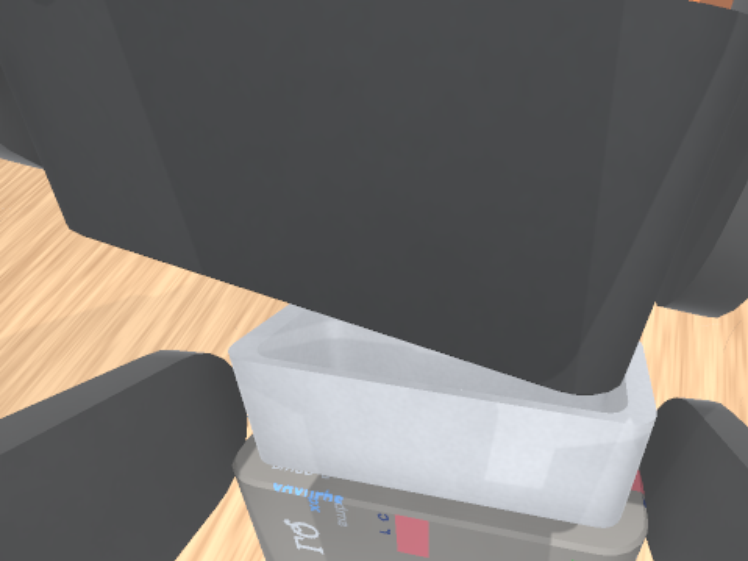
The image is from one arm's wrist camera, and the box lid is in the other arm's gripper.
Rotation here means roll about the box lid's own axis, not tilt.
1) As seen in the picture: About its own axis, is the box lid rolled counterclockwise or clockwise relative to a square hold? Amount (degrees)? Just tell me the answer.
clockwise, 8°
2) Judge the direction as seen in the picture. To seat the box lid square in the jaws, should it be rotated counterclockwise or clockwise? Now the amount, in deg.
counterclockwise, 8°
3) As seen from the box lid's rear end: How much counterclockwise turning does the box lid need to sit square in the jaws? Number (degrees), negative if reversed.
8
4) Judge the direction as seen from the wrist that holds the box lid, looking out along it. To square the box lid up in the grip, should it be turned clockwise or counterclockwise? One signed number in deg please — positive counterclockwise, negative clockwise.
8
